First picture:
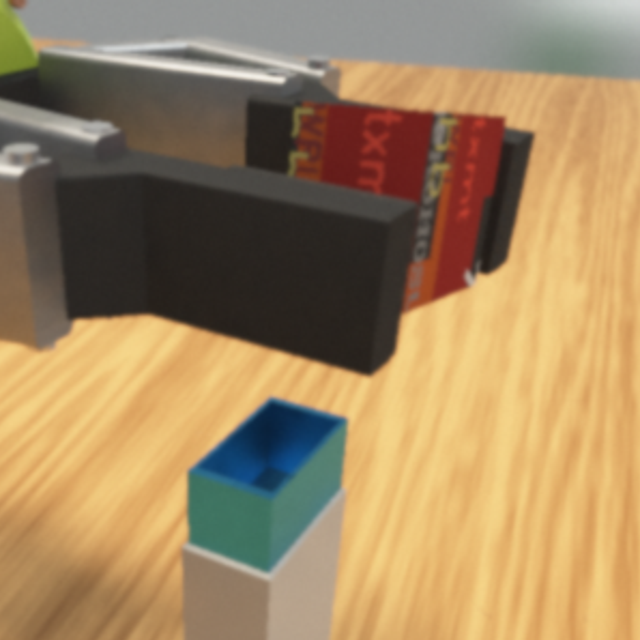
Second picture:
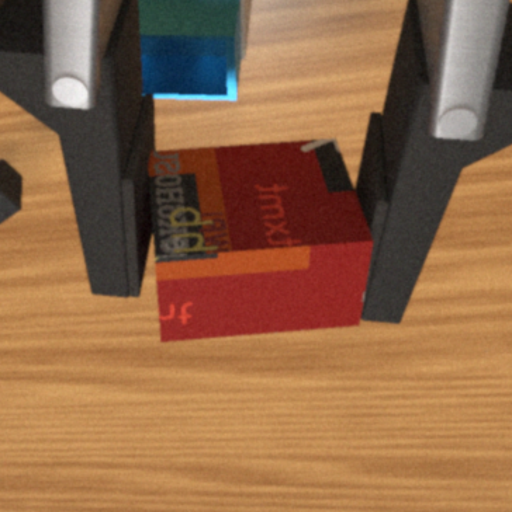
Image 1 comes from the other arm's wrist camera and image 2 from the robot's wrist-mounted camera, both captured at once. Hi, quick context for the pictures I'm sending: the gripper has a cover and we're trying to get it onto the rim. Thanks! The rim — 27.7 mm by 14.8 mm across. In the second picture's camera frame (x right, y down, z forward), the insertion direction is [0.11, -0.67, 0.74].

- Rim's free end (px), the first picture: (271, 443)
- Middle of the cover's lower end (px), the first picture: (381, 289)
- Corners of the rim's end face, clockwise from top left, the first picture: (186, 471), (270, 395), (349, 418), (272, 500)
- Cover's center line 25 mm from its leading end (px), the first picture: (407, 112)
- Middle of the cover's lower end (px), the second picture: (241, 186)
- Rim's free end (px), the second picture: (163, 67)
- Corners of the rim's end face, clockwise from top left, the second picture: (86, 33), (234, 36), (236, 100), (97, 96)
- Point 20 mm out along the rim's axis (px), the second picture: (147, 134)
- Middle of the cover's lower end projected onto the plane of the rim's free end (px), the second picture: (249, 108)
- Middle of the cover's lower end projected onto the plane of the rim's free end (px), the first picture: (366, 414)
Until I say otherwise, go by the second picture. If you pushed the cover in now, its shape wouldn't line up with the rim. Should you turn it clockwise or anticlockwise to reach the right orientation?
Turn it anticlockwise.
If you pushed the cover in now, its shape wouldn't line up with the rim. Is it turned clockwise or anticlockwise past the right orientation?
It's turned clockwise past it.
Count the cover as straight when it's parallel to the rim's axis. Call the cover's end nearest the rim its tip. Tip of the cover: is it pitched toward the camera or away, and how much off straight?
Away, 5°
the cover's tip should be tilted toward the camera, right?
yes
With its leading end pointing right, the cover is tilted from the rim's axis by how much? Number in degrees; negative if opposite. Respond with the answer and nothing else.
-11
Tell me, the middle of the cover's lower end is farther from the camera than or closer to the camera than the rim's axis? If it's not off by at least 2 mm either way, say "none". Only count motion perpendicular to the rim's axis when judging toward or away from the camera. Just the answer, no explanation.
Farther
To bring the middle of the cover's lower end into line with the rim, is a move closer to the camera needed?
Yes
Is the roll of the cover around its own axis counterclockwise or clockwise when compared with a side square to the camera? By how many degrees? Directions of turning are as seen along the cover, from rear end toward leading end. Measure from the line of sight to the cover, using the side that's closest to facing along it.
Clockwise, 9°
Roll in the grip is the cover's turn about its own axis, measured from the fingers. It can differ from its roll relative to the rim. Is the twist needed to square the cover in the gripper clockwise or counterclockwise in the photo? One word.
clockwise
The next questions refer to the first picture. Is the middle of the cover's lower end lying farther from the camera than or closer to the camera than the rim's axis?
Farther
